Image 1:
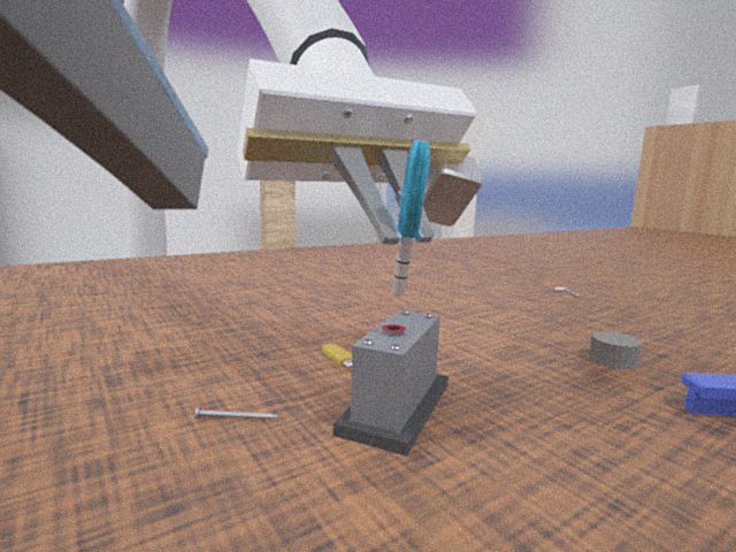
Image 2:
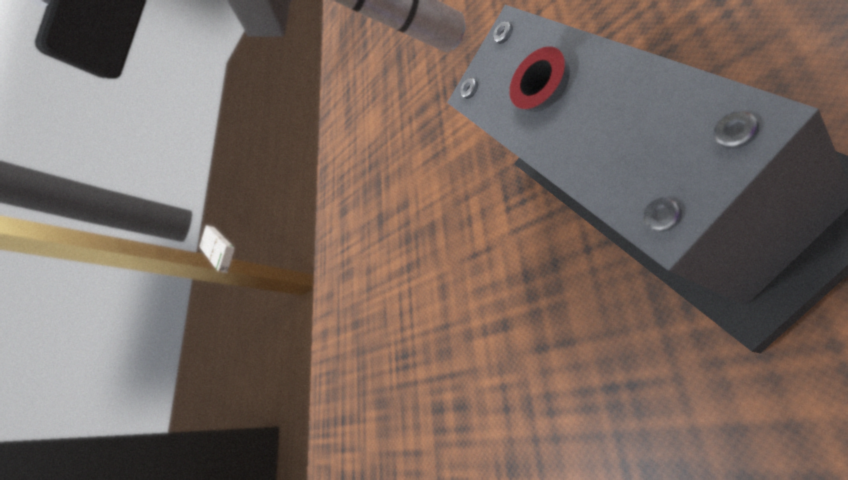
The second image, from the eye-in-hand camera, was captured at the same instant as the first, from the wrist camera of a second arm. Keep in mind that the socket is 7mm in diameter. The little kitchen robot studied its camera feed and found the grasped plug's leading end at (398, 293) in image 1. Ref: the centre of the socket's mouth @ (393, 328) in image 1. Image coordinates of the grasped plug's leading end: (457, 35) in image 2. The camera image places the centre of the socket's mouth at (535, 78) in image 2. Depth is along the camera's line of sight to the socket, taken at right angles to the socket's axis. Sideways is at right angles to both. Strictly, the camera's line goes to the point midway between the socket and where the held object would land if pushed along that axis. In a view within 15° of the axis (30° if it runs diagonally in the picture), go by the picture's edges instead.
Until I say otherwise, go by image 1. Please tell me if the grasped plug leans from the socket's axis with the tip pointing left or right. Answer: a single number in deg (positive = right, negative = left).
-5
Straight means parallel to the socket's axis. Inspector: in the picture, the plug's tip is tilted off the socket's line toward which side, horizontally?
Left
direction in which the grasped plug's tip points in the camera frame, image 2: [0.86, 0.18, 0.47]
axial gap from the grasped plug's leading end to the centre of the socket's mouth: 18.1 mm
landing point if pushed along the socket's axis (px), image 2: (524, 84)
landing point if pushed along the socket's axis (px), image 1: (396, 329)
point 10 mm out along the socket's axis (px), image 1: (394, 308)
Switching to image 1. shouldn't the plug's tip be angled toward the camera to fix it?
yes
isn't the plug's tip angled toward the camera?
no
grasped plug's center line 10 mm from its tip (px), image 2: (403, 8)
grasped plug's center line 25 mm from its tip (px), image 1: (405, 244)
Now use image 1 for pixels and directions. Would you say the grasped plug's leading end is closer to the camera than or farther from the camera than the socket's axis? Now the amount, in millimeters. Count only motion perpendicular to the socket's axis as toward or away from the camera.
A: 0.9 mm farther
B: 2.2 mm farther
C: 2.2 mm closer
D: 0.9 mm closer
C
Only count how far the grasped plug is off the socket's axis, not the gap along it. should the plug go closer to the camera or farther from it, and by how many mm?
farther from the camera, 2.2 mm
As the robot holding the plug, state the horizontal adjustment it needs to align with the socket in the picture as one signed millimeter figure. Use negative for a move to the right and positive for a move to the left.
+1.3 mm
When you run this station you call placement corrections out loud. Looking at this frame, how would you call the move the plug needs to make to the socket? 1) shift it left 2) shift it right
1
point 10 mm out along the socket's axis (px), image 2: (501, 51)
